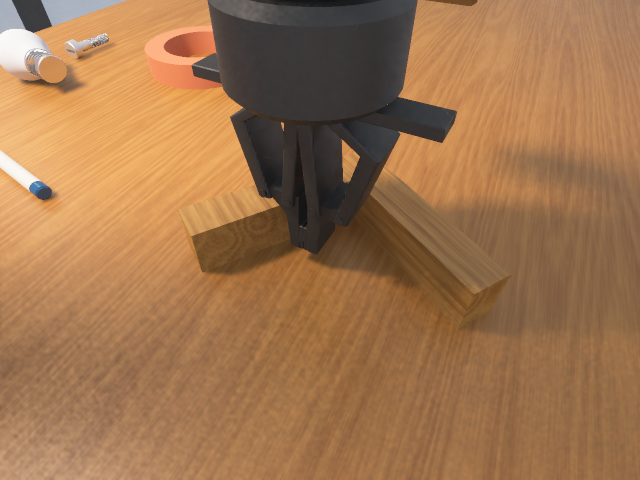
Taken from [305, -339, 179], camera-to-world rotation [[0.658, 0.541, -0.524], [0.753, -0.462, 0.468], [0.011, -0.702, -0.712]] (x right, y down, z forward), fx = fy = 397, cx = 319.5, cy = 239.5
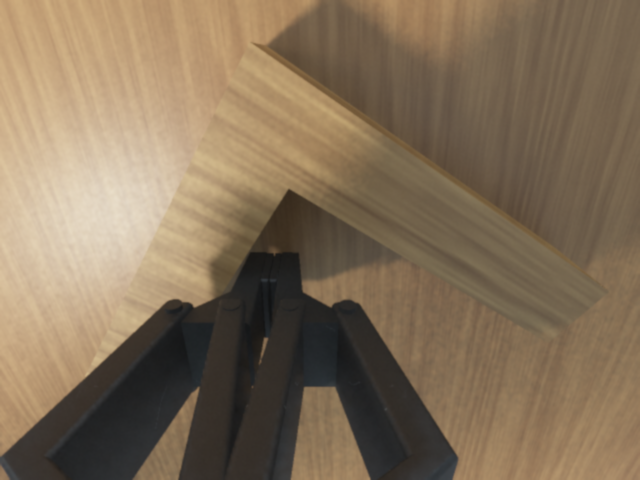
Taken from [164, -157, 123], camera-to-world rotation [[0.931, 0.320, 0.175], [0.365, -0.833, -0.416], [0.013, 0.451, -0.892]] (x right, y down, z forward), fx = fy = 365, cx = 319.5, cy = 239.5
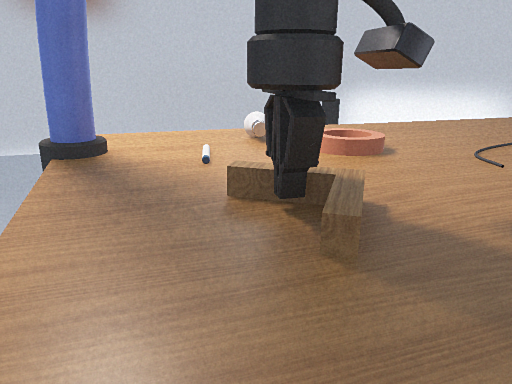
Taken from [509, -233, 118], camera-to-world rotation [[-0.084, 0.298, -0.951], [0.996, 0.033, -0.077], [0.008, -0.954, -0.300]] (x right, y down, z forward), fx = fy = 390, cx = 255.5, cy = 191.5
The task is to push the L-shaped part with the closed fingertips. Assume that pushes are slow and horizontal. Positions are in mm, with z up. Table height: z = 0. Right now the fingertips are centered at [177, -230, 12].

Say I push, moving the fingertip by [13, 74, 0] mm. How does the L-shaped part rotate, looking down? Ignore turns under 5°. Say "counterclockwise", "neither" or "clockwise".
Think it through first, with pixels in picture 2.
The push goes from [275, 280] to [400, 87].
In picture 2, it goes mostly up.
The center of mass is at [306, 237].
The push's line passes through the center of mass.
Pushing up, through the center of mass, slides it with almost no turn.
Answer: neither

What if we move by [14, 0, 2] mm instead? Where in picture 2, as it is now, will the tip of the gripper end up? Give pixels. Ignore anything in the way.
[310, 295]

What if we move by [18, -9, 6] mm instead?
[313, 322]
